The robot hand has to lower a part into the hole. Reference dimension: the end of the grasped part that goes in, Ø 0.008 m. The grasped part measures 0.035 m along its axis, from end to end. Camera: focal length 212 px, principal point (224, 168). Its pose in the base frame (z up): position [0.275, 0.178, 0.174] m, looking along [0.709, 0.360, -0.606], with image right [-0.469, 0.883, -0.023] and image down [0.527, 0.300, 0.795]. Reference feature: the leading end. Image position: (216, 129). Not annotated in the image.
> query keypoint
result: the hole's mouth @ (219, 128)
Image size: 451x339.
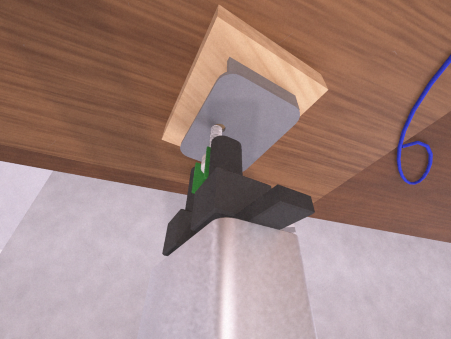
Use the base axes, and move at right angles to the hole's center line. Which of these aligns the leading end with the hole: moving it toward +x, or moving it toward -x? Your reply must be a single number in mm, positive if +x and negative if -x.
-0.4
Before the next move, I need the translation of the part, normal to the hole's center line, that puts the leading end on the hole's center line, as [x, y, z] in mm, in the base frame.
[-0.4, 2.1, 0.0]
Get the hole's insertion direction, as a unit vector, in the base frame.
[0.00, 0.00, -1.00]
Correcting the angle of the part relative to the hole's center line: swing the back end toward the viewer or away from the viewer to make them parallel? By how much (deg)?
Unclear from this view: probably between 9° toward and 22° away. A closer look or another angle would help.
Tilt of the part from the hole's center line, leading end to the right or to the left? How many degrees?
Unclear from this view: somewhere between 19° left and 9° right. I'd look again from closer, or from another side.
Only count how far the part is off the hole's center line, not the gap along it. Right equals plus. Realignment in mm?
2.0 mm
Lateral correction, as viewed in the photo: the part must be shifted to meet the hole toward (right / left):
Right
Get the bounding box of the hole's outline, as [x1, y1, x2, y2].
[213, 123, 225, 132]
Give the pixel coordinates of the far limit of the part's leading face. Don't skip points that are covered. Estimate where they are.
(216, 133)
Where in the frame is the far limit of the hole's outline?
(219, 132)
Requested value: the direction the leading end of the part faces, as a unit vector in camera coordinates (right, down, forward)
[0.02, -0.80, 0.61]
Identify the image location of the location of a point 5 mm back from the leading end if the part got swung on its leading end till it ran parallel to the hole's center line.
(216, 134)
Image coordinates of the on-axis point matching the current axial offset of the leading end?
(219, 130)
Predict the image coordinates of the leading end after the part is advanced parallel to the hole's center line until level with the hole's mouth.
(216, 127)
